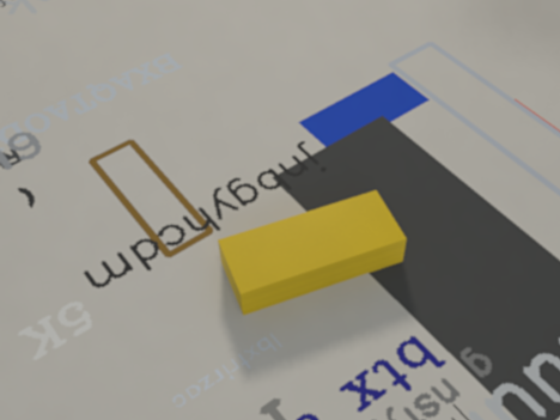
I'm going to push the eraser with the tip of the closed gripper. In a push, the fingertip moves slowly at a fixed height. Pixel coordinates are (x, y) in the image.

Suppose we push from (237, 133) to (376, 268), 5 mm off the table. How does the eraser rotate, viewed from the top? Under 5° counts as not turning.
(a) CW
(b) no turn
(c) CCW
a
